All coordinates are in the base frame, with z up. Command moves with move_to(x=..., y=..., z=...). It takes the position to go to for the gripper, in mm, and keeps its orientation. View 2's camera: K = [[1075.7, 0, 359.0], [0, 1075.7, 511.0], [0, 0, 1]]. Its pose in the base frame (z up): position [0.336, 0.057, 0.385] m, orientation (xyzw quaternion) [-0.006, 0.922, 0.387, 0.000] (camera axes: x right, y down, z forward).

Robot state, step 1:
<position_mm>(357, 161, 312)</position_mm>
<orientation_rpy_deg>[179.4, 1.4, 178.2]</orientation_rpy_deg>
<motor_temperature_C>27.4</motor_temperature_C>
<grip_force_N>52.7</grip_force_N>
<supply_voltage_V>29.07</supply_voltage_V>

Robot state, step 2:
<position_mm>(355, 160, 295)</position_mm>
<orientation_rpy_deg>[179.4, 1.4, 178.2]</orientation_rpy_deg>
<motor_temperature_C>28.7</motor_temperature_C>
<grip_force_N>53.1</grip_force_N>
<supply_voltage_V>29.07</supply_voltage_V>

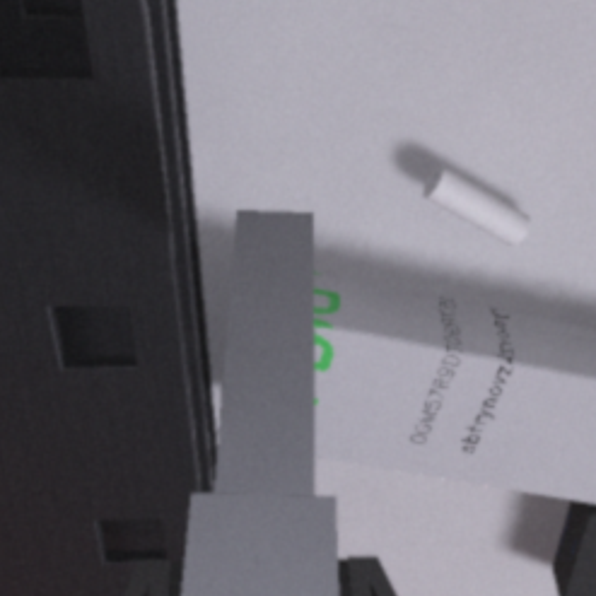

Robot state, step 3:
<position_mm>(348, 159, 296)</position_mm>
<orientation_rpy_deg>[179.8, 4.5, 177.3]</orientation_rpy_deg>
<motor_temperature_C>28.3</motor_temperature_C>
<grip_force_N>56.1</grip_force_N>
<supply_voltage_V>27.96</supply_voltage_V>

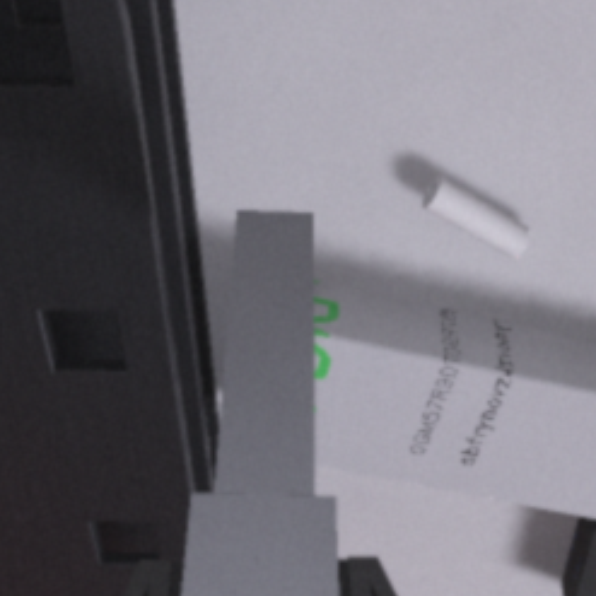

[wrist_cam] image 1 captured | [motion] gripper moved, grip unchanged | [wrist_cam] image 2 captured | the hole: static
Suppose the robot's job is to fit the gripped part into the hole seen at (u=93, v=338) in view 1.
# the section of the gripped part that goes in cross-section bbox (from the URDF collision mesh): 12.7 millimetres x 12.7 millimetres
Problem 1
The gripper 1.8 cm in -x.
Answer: move_to(x=330, y=159, z=296)
